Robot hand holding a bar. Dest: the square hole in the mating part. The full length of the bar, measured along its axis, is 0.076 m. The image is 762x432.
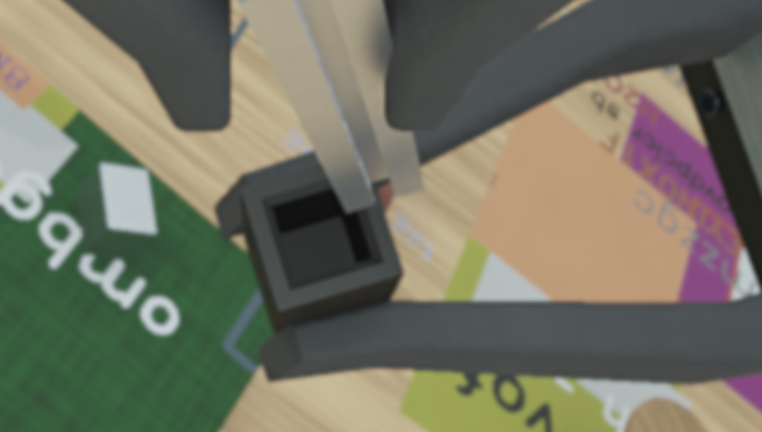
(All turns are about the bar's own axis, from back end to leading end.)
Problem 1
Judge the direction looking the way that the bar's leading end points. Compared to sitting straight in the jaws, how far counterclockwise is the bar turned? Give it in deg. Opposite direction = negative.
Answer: 14.7
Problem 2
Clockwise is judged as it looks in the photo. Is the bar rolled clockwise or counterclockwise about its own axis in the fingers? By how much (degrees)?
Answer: Counterclockwise, 14.7°
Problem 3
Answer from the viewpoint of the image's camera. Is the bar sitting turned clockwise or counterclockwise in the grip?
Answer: Counterclockwise
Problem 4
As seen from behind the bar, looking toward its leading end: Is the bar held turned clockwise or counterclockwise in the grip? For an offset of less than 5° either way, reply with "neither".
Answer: Counterclockwise
